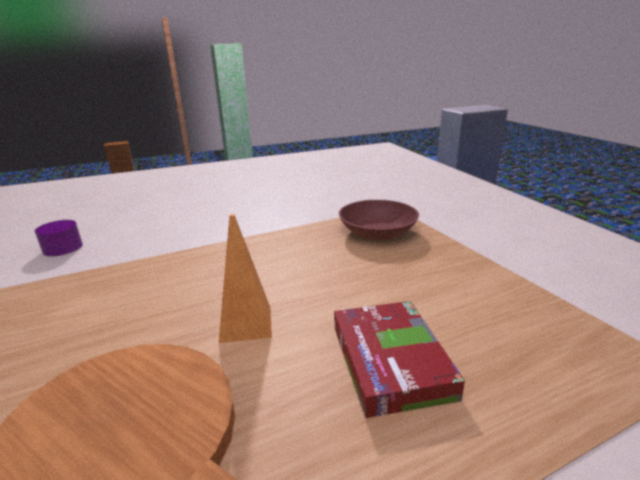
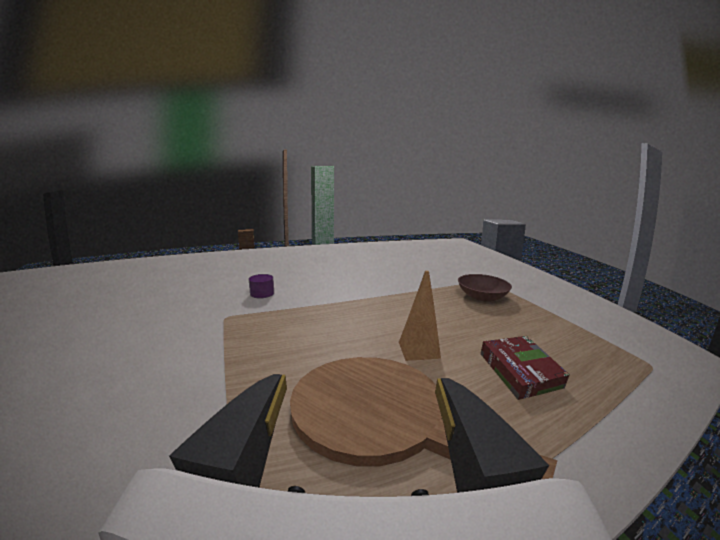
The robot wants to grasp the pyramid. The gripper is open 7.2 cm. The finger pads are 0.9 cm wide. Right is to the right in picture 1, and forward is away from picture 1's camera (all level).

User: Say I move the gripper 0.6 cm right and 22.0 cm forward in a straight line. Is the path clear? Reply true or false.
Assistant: true
